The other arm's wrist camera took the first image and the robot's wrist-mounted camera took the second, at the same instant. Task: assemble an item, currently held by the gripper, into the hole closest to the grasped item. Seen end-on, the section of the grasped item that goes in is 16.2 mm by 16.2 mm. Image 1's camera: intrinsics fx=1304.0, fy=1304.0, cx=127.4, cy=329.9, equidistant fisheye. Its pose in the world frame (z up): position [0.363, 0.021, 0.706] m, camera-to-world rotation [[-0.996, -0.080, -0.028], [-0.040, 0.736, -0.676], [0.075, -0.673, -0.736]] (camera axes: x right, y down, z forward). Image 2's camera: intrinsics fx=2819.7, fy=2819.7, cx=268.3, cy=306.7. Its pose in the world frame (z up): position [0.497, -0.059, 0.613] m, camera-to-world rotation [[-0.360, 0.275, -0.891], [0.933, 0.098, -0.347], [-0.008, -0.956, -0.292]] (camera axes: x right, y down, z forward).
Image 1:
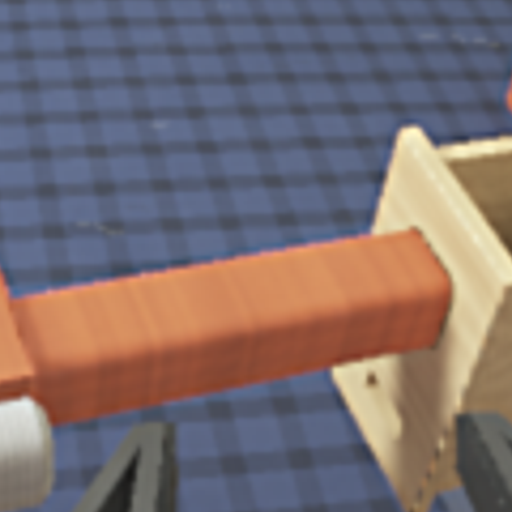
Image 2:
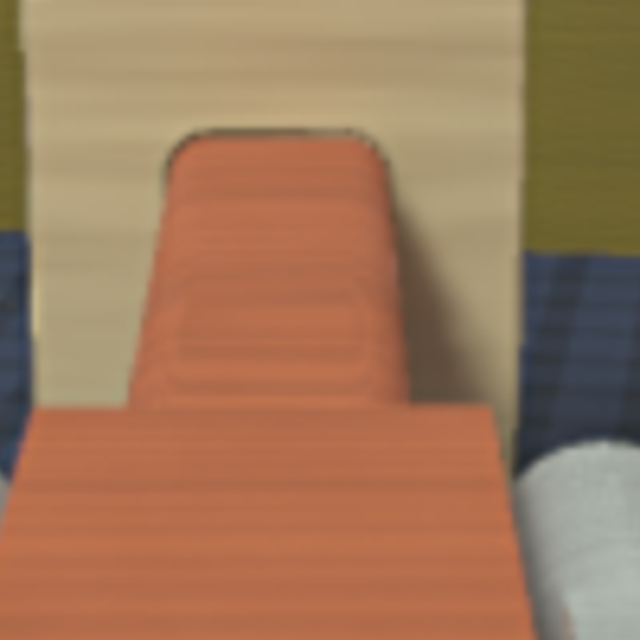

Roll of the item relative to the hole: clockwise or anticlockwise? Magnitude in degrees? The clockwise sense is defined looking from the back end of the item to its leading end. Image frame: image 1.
0°
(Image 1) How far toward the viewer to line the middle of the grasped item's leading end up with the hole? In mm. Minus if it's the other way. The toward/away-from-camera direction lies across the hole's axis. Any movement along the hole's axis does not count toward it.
-0.1
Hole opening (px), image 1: (423, 287)
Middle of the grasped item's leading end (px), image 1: (422, 287)
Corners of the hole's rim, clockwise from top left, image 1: (412, 219), (457, 287), (433, 355), (391, 287)
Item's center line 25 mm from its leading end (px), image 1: (288, 313)
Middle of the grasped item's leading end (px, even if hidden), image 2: (278, 240)
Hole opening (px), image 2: (278, 241)
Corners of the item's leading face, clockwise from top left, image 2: (174, 141), (381, 140), (380, 337), (178, 337)
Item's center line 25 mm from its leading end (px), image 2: (274, 342)
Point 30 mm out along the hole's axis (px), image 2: (273, 366)
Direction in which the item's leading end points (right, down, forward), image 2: [0.01, -0.29, 0.96]
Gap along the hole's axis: 0.2 mm
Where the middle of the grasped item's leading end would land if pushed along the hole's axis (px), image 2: (278, 239)
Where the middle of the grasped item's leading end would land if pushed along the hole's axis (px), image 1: (423, 287)
